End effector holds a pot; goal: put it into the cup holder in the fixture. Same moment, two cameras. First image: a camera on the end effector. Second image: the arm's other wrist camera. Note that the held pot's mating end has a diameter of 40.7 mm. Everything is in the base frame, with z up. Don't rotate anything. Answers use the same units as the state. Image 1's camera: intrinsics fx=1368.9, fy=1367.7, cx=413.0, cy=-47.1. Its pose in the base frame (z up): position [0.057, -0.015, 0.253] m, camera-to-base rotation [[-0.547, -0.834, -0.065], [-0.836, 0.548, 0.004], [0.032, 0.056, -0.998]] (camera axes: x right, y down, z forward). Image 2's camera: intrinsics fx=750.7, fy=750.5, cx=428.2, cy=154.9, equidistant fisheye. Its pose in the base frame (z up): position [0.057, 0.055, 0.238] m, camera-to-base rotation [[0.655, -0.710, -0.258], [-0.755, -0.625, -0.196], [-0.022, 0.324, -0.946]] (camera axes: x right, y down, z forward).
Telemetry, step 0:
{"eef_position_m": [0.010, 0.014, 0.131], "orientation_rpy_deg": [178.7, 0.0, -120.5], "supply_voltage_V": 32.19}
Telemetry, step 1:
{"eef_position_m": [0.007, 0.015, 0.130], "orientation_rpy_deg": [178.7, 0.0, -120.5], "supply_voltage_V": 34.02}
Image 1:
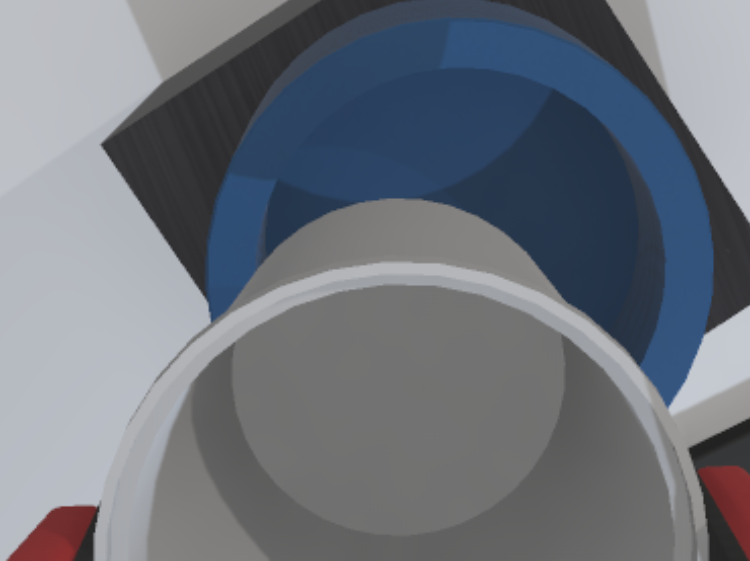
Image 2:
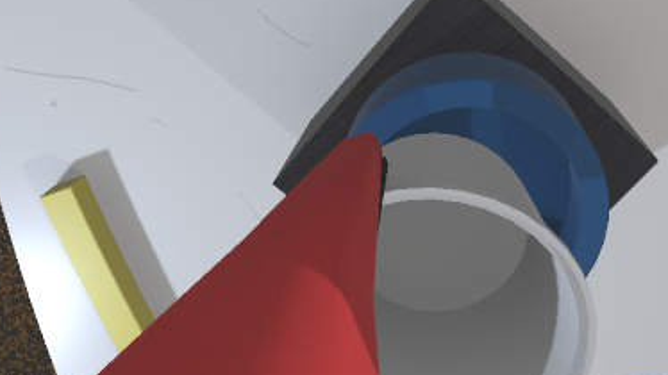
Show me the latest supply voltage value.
34.02 V
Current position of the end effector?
[0.007, 0.015, 0.130]
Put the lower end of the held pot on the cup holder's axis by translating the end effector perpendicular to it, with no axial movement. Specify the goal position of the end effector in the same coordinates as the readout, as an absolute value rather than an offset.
[0.007, 0.005, 0.130]
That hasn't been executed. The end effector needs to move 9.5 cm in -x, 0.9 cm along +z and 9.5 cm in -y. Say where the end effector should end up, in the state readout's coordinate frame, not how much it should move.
[-0.088, -0.080, 0.139]
